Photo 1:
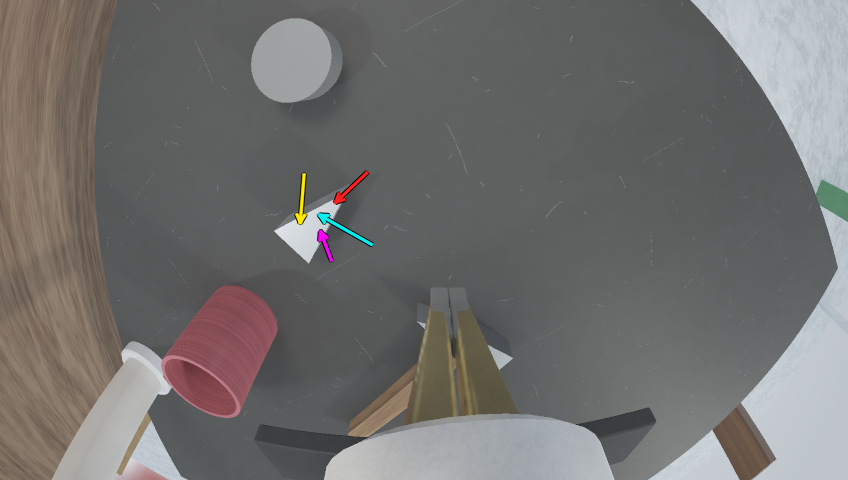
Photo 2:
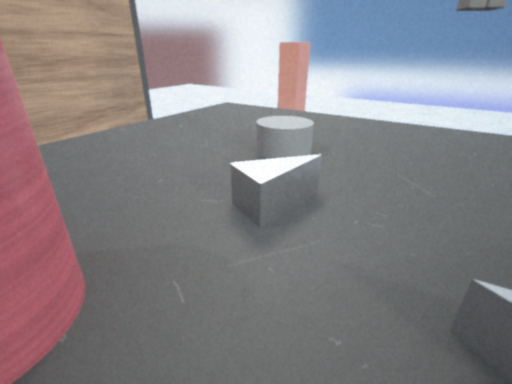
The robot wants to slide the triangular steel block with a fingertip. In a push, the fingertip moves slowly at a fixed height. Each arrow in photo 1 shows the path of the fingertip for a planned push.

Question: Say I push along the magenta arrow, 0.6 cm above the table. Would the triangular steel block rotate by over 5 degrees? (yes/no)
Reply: yes
